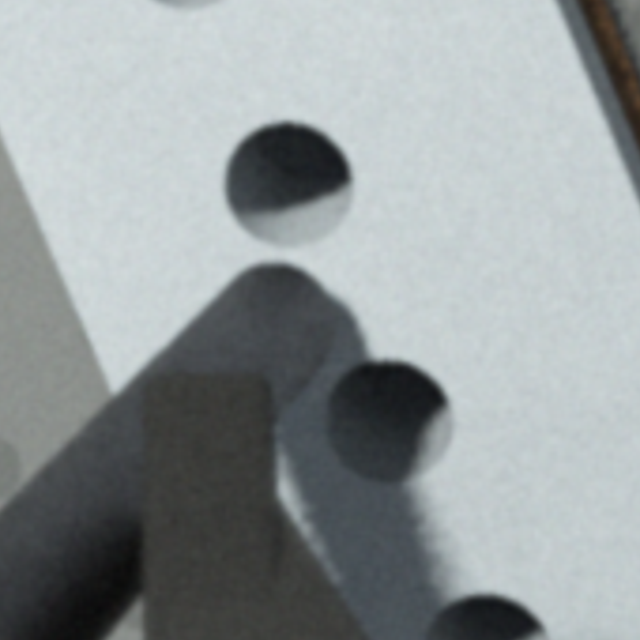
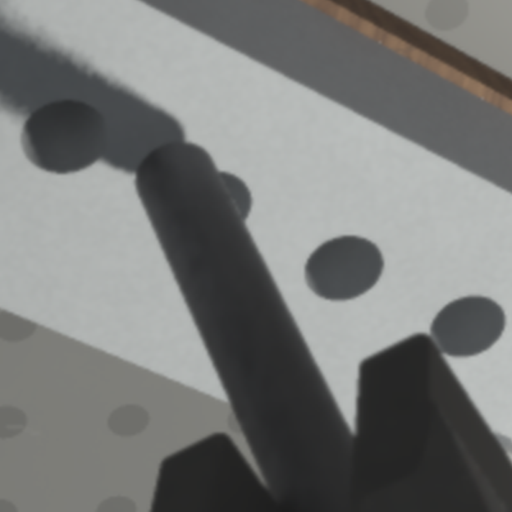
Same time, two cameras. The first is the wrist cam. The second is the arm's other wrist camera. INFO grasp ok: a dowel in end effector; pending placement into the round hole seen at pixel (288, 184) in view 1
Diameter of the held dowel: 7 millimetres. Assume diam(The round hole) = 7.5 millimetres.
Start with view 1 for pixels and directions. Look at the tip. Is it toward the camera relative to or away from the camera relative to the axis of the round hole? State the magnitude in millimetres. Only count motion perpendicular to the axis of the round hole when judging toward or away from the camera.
6.8 mm away
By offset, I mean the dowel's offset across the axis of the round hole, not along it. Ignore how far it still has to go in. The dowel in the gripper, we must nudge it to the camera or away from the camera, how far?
To the camera, 6.8 mm.
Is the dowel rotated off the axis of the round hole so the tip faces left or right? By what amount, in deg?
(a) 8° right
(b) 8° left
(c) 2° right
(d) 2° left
a
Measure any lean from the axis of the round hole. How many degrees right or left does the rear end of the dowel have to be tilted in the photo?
8° right.
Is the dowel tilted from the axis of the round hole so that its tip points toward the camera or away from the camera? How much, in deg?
1° away
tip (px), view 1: [276, 321]
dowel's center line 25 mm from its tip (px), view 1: [171, 440]
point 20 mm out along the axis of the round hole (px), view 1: [257, 279]
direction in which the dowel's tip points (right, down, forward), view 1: [0.24, -0.08, 0.97]
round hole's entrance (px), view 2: [210, 205]
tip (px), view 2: [175, 176]
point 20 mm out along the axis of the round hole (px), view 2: [243, 347]
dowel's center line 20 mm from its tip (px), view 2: [239, 312]
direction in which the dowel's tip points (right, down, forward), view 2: [-0.35, -0.47, 0.81]
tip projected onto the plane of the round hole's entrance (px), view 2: [169, 152]
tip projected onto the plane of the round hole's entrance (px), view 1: [282, 303]
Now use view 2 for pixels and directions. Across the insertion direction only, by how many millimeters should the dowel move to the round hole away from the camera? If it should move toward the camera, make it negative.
+6.6 mm
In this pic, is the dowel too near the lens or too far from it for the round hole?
Too near
